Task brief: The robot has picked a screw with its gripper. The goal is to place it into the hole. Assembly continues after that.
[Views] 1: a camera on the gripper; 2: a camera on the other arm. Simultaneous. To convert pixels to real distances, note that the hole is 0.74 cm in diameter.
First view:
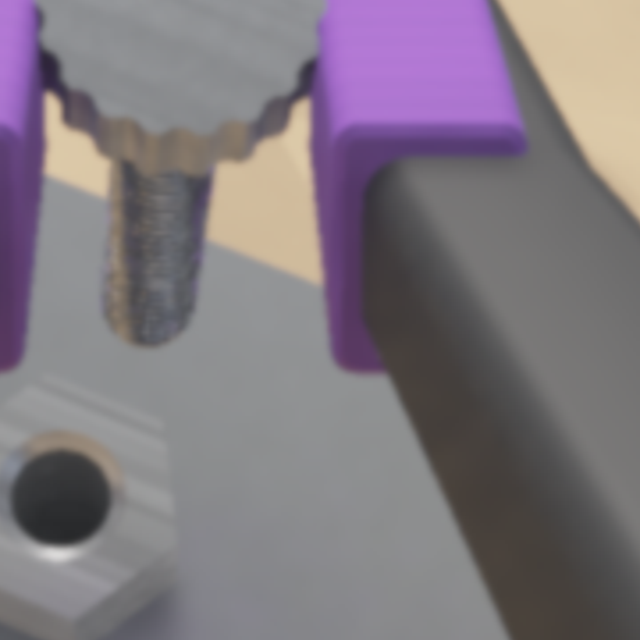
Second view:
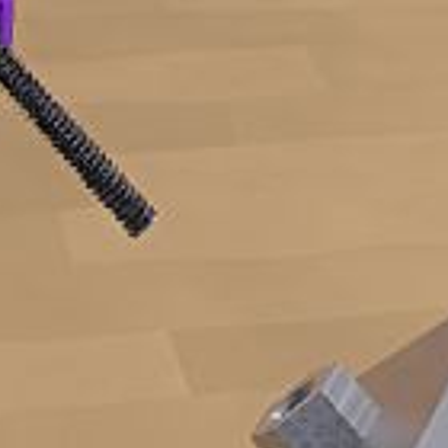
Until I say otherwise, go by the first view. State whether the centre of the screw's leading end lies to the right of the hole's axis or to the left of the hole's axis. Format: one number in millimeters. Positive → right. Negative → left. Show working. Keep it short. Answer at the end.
Tip at (147, 305), hole at (60, 494)
Gap along the axis ≈ 35.9 mm
Pushed straight in, it lands at (152, 471)
Its miss has a component of 93.0 px right
Scale that way ≈ 13.97 px/mm
Offset = 93.0 / 13.97 = 6.7 mm
So: 6.7

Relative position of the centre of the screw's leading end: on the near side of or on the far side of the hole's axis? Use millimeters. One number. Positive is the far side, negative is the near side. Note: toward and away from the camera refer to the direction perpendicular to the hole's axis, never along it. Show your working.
The first view: tip at (147, 305), hole at (60, 494)
The second view: tip at (146, 227), hole at (293, 399)
Let g be the gap along the axis, d the offset away from the first view's camera, and s the offset to the right in the first view
s ≈ 6.7 mm
In the first view it looks 10.7 mm out along the axis: 0.28 g + 0.96 d - 0.05 s = 10.7
In the second view it looks 33.8 mm out along the axis: 0.98 g - 0.02 d - 0.2 s = 33.8
Solving: g = 35.9 mm, d = 1.0 mm
So: 1.0
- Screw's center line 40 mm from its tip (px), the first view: (176, 41)
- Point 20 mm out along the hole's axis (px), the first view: (50, 409)
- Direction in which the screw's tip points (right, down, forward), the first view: [-0.04, 0.44, 0.90]
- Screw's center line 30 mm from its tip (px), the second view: (10, 73)
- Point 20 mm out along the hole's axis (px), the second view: (209, 303)
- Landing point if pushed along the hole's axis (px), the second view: (301, 404)

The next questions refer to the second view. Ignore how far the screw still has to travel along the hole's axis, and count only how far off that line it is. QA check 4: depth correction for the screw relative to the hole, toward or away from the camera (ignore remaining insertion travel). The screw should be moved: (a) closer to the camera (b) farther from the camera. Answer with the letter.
b
